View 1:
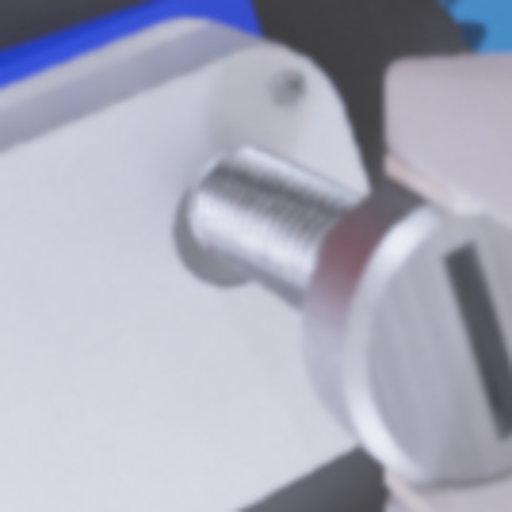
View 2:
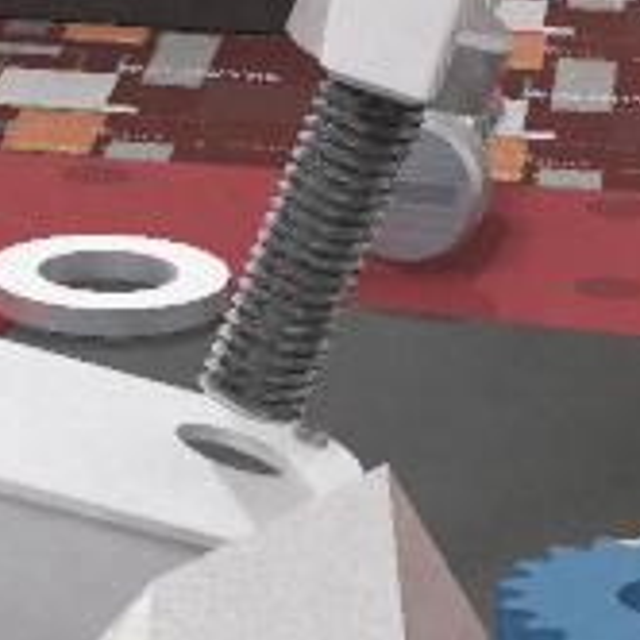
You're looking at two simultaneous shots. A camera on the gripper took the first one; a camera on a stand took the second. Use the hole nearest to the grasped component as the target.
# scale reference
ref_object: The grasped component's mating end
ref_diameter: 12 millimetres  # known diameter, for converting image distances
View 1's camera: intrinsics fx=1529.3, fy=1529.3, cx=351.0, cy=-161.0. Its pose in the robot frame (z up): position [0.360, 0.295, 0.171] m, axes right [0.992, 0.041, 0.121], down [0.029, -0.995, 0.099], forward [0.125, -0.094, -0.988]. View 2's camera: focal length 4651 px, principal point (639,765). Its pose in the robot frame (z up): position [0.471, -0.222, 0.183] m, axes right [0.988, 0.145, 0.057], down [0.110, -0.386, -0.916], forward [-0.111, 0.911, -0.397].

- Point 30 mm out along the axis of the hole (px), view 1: (342,305)

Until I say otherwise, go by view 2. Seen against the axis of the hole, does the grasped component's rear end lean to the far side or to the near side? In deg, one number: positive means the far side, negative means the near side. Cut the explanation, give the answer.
-1
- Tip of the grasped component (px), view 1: (240,201)
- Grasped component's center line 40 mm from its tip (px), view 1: (433,310)
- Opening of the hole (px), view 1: (233,225)

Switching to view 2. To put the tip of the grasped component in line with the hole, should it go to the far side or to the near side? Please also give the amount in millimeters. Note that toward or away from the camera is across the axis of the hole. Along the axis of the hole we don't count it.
Near side, 4 mm

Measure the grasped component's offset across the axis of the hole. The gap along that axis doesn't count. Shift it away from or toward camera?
Toward
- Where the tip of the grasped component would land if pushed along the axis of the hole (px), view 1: (227,192)
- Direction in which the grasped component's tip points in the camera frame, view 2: [-0.40, 0.86, 0.32]
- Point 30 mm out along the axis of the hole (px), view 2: (323,190)
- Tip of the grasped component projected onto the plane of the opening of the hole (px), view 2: (234,439)

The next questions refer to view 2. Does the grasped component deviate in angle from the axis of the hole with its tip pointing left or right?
Left

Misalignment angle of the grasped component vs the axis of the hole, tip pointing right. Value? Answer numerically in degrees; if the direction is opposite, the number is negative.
-4
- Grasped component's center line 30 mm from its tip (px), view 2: (352,150)
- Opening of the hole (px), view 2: (234,449)
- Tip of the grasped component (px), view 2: (247,401)

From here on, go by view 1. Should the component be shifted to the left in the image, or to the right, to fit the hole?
It should be shifted to the right.
